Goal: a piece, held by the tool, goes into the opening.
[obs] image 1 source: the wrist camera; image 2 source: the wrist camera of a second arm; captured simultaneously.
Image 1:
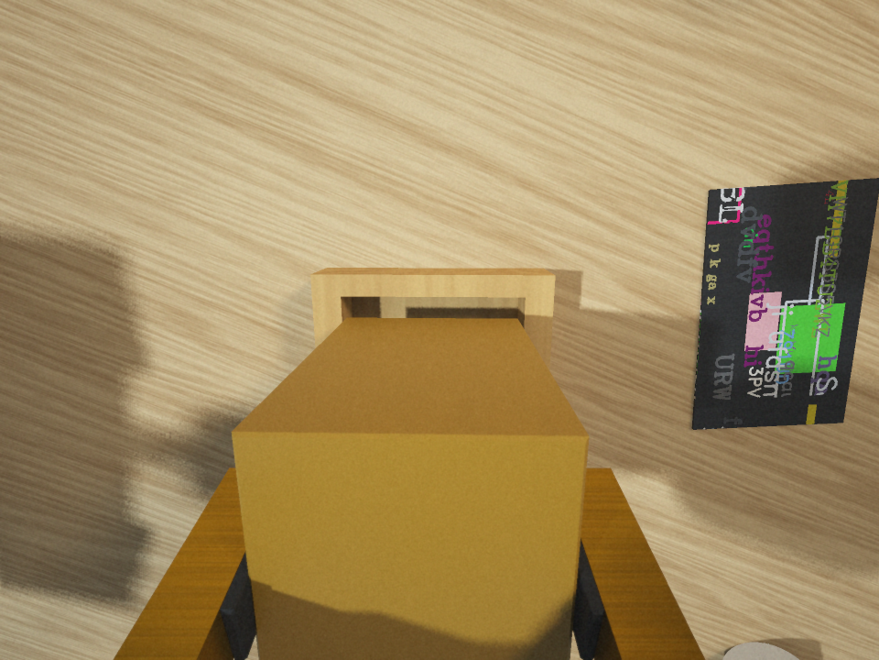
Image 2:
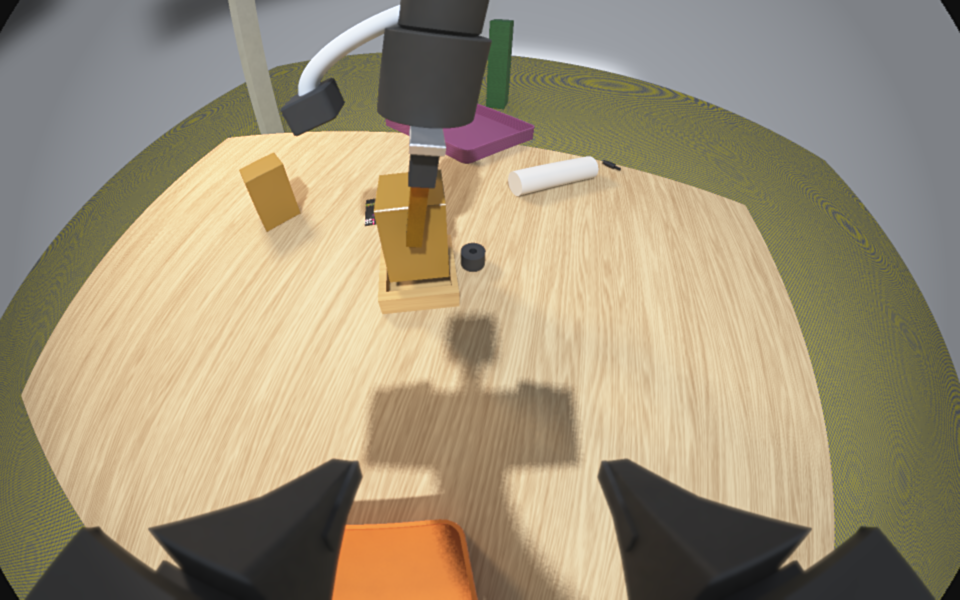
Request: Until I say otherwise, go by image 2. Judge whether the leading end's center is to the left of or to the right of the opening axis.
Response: Right

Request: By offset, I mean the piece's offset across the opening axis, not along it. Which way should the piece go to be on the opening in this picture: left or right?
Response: left

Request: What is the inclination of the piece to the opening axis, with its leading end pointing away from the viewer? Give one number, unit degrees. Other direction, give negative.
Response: 0

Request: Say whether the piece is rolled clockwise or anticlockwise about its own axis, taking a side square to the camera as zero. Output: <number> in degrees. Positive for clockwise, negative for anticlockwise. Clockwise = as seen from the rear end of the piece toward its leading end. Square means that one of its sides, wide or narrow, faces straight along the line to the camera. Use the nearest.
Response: 4
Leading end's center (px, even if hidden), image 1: [432, 397]
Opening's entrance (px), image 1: [432, 384]
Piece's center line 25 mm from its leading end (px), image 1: [428, 434]
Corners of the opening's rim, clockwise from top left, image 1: [340, 296], [525, 297], [517, 465], [349, 462]
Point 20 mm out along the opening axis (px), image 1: [429, 408]
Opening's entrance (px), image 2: [417, 264]
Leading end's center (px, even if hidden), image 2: [418, 259]
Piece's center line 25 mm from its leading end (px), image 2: [415, 238]
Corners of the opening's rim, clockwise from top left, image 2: [387, 246], [446, 241], [451, 285], [385, 292]
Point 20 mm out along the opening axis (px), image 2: [415, 248]
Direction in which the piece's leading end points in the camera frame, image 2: [-0.03, 0.62, 0.78]
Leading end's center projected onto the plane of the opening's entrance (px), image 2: [419, 264]
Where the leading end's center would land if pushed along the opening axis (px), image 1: [433, 389]

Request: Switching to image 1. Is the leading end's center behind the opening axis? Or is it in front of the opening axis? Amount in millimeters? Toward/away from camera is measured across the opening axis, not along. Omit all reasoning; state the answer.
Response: 1.7 mm behind

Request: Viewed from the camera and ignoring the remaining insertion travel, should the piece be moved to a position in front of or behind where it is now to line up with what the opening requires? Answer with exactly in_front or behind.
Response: in_front
